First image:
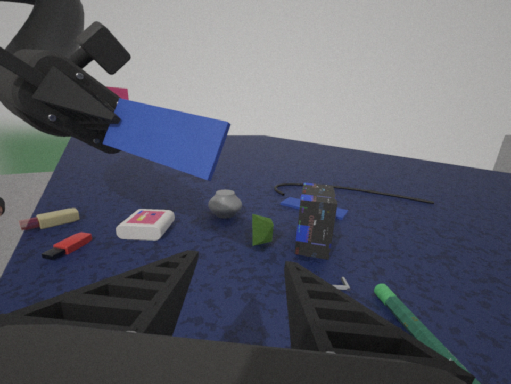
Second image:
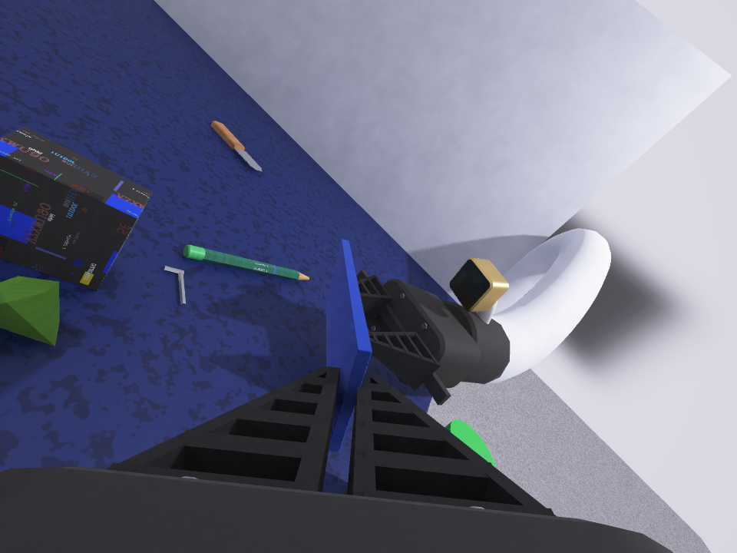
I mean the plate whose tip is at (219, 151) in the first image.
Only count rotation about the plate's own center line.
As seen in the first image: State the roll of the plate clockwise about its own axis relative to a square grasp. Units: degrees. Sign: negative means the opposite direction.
-9

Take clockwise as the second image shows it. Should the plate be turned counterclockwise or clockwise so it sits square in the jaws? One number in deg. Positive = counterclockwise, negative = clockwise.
9
